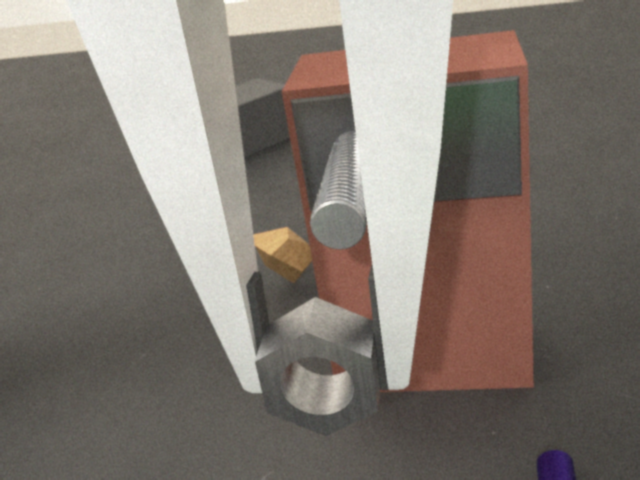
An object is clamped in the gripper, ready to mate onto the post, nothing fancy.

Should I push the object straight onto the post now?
Not yet. Move the object 3.3 mm to the left and 9.8 mm toward the viewer. Then guide it straight on.

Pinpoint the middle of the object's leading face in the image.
[324, 348]

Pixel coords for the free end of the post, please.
[337, 226]

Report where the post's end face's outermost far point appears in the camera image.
[333, 248]

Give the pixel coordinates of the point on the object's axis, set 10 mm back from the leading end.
[319, 376]

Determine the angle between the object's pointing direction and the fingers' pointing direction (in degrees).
99

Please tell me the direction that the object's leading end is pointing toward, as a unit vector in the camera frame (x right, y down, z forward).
[0.13, -0.49, 0.86]

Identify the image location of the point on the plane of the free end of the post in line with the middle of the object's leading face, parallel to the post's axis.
[342, 258]
